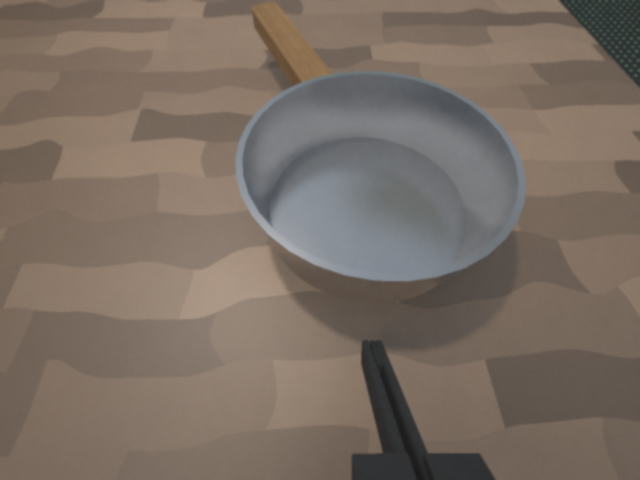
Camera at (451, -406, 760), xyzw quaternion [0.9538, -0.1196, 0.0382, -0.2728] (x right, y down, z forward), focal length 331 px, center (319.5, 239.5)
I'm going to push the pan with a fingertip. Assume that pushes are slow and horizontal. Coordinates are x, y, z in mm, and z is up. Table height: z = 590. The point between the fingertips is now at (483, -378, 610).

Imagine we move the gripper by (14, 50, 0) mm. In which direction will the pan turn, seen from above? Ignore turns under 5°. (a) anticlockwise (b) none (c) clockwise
b
